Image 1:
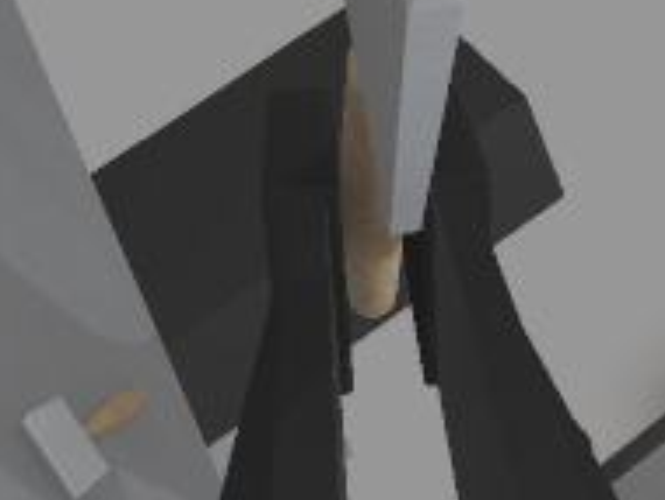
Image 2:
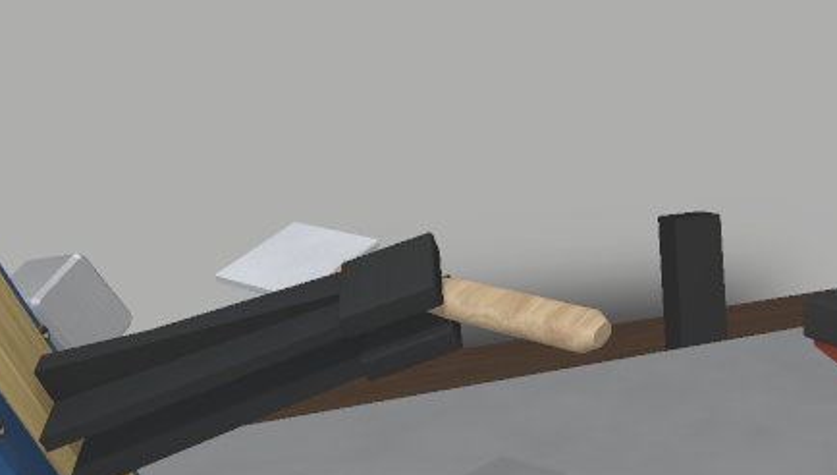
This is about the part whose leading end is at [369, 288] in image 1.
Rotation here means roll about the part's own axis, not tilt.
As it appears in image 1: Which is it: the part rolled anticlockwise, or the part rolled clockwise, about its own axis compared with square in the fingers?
anticlockwise

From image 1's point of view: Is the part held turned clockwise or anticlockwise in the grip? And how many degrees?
6 degrees anticlockwise
